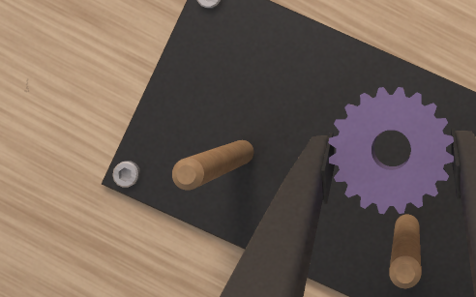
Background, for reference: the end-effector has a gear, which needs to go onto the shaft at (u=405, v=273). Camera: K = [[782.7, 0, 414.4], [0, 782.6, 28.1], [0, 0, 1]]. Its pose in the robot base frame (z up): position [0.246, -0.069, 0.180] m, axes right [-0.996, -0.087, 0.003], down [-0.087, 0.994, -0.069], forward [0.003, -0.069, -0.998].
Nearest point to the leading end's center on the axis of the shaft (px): x=405, y=274
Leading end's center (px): x=392, y=147

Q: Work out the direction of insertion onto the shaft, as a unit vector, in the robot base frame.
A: [0.00, 0.00, -1.00]
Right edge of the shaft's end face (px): x=414, y=273

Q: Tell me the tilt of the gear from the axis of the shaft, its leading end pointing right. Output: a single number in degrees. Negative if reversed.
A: 0

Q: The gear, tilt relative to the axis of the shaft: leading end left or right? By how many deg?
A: 0°
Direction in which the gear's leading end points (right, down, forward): [0.00, 0.11, 0.99]

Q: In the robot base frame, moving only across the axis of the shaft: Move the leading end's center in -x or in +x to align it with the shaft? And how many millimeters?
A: -x, 4.6 mm

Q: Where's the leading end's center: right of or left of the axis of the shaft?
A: Left

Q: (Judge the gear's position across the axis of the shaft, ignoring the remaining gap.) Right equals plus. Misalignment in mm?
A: -2.5 mm
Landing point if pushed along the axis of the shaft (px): x=392, y=147

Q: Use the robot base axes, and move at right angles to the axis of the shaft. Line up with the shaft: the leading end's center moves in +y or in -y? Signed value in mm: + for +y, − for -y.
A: +24.5

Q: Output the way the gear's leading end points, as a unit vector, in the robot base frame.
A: [-0.01, 0.04, -1.00]
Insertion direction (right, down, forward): [0.00, 0.07, 1.00]

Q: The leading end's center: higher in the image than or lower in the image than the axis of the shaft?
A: Higher
